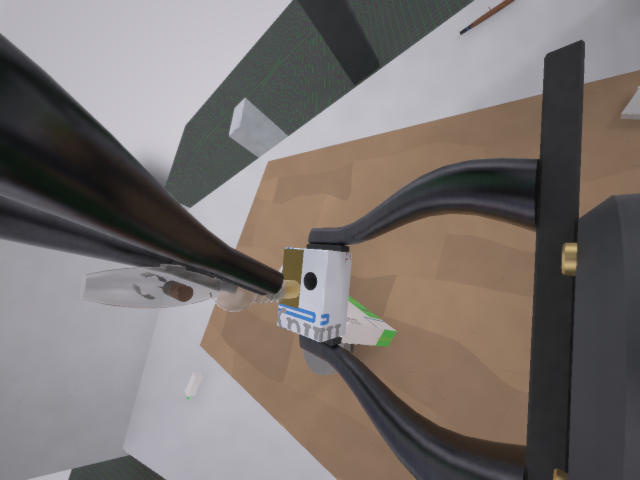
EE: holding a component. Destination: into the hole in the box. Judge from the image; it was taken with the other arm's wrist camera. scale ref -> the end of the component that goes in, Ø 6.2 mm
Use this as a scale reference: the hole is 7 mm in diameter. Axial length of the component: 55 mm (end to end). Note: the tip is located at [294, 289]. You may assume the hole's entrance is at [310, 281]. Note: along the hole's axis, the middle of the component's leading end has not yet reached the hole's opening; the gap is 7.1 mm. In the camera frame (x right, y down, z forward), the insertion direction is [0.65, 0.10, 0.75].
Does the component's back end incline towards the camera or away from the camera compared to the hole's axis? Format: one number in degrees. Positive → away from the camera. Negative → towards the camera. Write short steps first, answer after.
Tip at [294, 289]
50 mm back along its center line: [116, 287]
If it were straight, that would be at [112, 300]
The difference has a component of 2.0 px towards the camera
At about 1.12 px/mm, that's 2.0 / 1.12 = 1.8 mm
Its back end leans asin(1.8 / 50) = 2° that way, so its tip points away from the camera
Final answer: -2
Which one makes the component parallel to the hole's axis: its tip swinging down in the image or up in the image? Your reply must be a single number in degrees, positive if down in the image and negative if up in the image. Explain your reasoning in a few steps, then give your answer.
Tip at [294, 289]
50 mm back along its center line: [116, 287]
If it were straight, that would be at [112, 300]
The difference has a component of 12.9 px up in the image
At about 5.15 px/mm, that's 12.9 / 5.15 = 2.5 mm
Its back end leans asin(2.5 / 50) = 3° that way, so its tip points down in the image
Final answer: -3
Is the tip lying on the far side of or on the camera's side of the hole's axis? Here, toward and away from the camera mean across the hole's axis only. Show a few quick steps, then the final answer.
Tip at [294, 289], hole at [310, 281]
Gap along the axis ≈ 7.1 mm
Pushed straight in, it lands at [308, 288]
Its miss has a component of 2.4 px away from the camera
Scale that way ≈ 1.95 px/mm
Offset = 2.4 / 1.95 = 1.2 mm
Final answer: far side
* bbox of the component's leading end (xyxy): [288, 280, 300, 298]
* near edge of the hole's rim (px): [317, 280]
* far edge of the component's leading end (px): [288, 289]
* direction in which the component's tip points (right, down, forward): [0.63, 0.15, 0.76]
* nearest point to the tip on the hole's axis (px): [296, 281]
